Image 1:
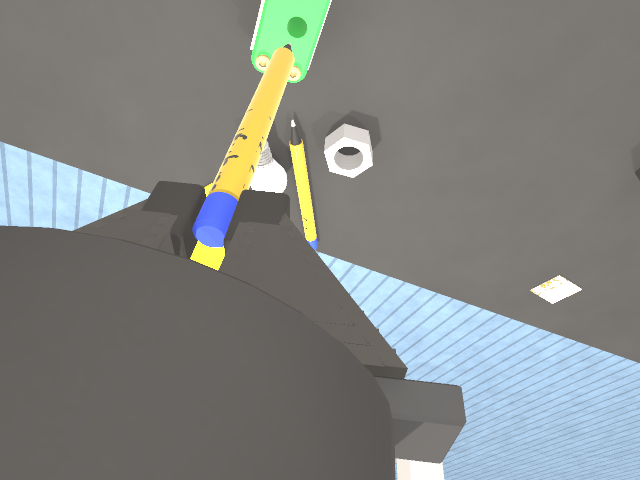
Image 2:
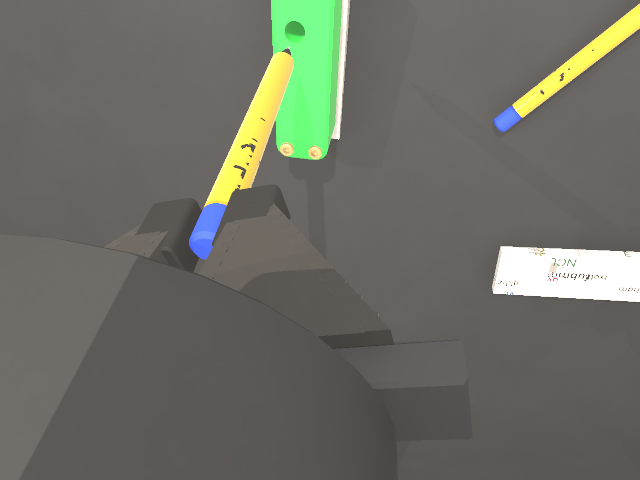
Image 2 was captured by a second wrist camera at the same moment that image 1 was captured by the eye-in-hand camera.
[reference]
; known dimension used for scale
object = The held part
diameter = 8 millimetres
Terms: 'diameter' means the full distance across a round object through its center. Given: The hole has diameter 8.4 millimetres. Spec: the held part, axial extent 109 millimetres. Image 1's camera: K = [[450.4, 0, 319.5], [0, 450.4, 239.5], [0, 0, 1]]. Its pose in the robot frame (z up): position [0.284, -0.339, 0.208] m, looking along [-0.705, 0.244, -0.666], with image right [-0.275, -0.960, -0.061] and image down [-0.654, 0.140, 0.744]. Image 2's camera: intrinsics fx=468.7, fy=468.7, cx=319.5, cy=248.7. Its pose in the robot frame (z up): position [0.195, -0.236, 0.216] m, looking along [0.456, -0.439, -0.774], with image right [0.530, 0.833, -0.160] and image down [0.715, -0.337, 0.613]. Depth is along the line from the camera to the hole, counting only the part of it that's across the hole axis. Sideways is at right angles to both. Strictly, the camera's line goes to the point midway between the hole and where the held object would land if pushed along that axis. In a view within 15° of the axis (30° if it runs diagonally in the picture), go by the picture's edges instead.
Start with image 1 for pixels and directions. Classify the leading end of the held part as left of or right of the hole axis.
left

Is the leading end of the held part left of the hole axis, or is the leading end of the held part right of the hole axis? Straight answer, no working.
left
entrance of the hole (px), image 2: x=294, y=32
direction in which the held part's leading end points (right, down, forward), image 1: [0.10, -0.68, 0.73]
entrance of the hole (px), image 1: x=297, y=27
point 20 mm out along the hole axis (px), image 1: x=293, y=45
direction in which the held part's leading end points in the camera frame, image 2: [0.10, -0.68, 0.73]
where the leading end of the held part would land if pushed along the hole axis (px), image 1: x=293, y=27

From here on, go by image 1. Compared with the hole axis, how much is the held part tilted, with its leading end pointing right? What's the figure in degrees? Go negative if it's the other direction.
4
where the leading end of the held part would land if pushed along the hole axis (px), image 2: x=298, y=31
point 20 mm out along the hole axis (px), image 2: x=283, y=51
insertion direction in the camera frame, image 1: [0.03, -0.69, 0.72]
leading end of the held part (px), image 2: x=288, y=47
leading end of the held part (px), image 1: x=289, y=43
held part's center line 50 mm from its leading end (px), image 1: x=265, y=103
